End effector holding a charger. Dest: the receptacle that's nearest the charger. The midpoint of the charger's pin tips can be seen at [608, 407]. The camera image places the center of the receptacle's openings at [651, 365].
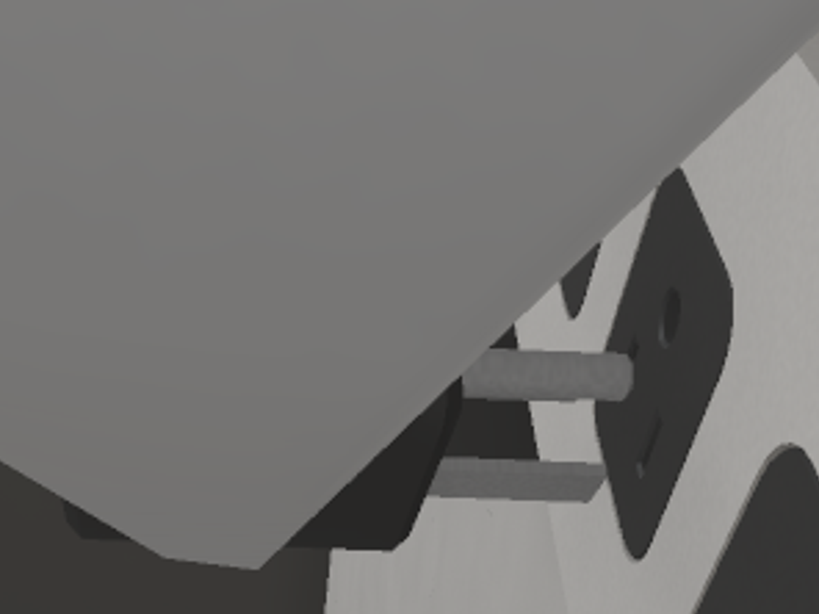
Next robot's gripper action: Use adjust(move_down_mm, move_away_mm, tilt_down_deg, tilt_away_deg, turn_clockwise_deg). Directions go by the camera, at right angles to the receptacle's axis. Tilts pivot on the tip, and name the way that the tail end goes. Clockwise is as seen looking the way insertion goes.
adjust(-4.6, -3.1, -2, 3, -21)
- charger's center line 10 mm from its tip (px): [512, 403]
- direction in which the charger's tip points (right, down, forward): [1.00, 0.04, -0.01]
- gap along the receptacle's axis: 2.9 mm
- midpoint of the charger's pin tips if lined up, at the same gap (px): [622, 363]
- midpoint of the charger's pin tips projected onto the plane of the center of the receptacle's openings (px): [636, 409]
